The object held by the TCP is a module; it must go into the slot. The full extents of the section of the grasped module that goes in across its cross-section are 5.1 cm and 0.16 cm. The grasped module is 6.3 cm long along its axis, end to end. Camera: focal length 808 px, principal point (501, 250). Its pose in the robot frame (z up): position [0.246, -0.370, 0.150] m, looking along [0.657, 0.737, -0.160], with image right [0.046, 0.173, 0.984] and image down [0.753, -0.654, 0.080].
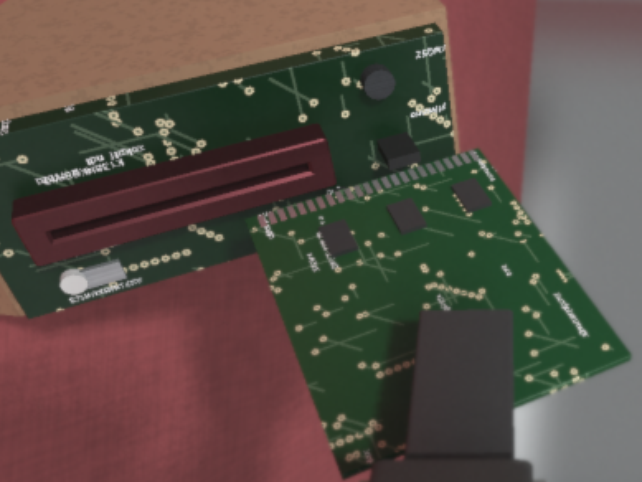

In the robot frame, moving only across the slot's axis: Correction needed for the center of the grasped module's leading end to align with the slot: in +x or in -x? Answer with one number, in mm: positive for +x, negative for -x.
-1
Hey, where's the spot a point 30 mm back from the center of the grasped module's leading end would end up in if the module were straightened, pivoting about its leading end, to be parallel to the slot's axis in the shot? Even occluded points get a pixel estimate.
(412, 271)
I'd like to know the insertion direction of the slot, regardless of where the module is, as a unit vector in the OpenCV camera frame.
[-0.39, -0.59, 0.70]
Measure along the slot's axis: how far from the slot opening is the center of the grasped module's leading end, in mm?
10 mm
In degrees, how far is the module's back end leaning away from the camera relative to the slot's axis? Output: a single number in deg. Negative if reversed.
5
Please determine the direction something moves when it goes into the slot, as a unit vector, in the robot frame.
[0.00, 0.84, -0.55]
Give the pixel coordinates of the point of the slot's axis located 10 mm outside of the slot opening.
(191, 229)
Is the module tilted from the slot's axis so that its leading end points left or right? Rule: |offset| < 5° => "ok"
ok
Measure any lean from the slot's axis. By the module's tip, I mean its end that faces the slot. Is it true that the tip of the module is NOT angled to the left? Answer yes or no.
no
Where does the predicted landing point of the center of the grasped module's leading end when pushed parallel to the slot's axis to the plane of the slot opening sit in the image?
(354, 159)
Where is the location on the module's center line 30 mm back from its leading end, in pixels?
(420, 279)
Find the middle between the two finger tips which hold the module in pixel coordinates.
(469, 356)
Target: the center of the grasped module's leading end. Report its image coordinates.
(367, 184)
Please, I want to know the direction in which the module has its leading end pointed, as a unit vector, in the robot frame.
[-0.09, 0.81, -0.58]
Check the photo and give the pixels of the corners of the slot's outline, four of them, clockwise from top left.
(50, 233), (307, 165), (309, 173), (54, 241)
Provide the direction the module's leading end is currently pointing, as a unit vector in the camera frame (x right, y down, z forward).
[-0.43, -0.64, 0.63]
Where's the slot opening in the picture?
(185, 201)
